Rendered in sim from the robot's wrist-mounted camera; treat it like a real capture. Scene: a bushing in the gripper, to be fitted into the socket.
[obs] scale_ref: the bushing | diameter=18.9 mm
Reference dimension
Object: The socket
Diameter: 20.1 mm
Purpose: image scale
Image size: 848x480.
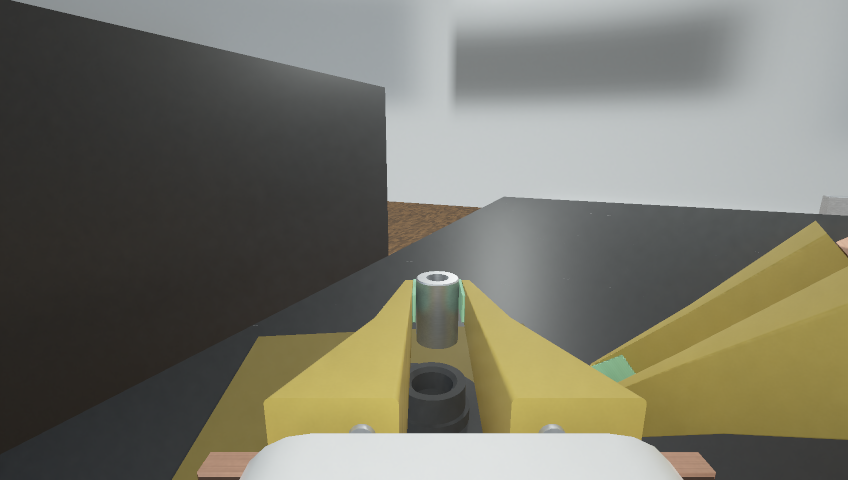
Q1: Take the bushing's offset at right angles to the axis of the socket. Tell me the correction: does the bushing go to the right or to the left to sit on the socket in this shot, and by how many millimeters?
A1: To the left, 2 millimeters

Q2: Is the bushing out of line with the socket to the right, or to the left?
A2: right

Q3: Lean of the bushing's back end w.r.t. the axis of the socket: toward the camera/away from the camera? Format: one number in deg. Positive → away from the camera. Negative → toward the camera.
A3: 0.0

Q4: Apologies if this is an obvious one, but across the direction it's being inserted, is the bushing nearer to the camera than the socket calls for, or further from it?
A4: nearer

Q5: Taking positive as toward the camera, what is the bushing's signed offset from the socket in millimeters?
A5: +5 mm
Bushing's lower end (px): (436, 338)
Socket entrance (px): (432, 379)
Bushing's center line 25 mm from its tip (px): (437, 286)
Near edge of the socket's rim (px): (432, 392)
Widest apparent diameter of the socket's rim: 42 px
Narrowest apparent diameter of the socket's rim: 24 px
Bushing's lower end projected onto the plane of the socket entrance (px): (436, 386)
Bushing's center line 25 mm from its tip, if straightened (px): (437, 286)
